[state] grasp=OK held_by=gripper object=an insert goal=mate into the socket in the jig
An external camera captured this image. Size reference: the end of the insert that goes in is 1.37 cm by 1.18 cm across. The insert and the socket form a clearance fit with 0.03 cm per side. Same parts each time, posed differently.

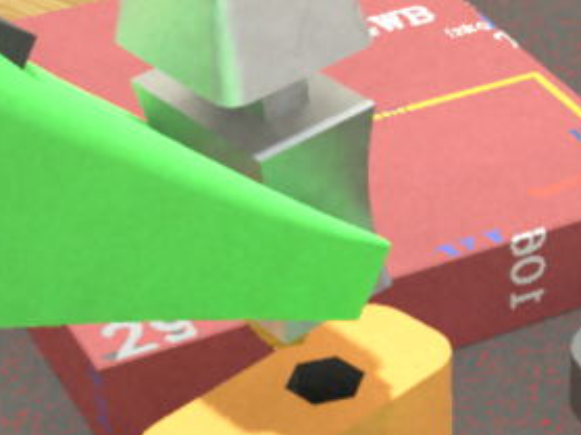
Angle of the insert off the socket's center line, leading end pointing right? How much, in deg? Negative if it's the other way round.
+2
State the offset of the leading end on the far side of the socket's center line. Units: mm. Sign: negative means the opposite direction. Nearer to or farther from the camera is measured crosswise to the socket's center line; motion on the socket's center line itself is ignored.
+1.5
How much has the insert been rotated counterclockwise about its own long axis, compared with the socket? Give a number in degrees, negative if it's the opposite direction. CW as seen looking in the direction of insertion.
-5
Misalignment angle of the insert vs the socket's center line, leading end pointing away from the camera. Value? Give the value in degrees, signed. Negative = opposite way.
+2

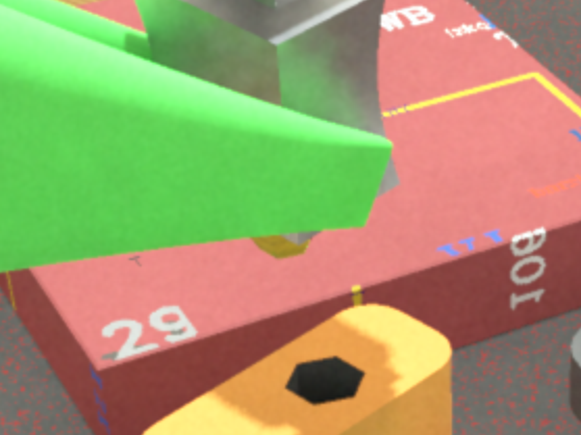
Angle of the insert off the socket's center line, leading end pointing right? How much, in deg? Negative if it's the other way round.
+2
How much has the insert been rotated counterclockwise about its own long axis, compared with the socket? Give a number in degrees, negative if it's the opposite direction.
0
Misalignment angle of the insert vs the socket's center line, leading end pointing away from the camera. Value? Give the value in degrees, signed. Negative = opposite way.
+2

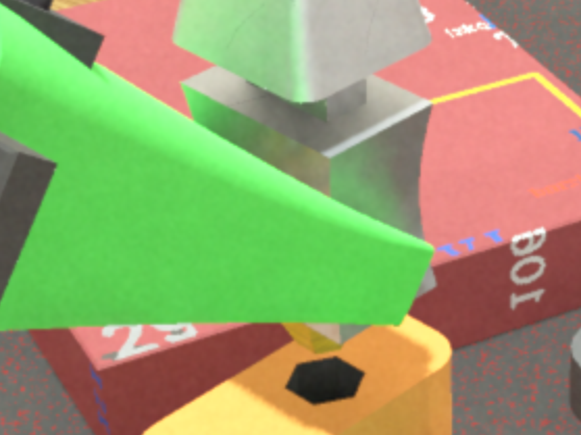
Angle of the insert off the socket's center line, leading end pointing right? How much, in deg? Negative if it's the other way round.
0
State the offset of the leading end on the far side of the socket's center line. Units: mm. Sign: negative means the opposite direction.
-0.1
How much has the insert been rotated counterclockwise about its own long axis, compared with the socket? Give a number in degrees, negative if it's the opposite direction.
0
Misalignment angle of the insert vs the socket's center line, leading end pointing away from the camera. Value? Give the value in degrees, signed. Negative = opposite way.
0

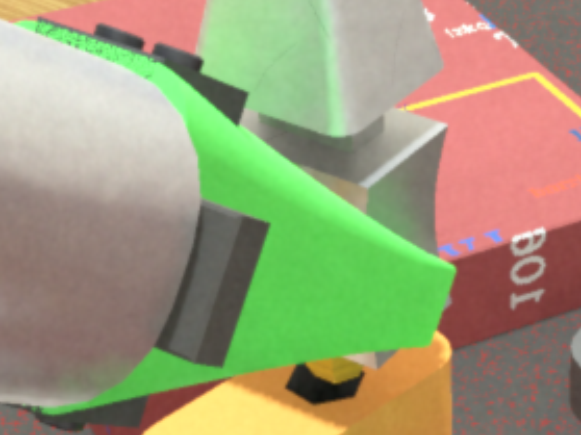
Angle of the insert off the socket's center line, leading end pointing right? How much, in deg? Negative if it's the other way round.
0
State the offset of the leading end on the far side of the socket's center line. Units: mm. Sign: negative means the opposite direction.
-0.4
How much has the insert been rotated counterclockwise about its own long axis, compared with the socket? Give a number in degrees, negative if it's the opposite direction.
+10
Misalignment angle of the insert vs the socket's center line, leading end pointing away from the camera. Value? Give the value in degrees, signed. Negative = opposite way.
0

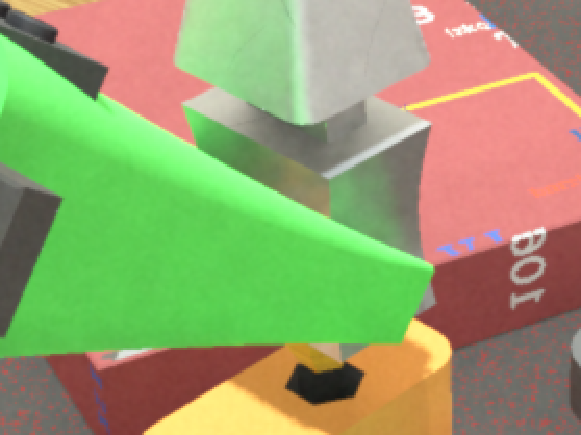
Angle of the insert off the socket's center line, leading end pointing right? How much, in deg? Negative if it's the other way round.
0
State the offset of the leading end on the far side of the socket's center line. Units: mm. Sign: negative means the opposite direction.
0.0
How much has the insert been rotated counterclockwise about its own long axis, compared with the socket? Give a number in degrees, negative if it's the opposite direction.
0
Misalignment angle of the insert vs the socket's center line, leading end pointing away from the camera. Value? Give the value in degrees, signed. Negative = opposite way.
0
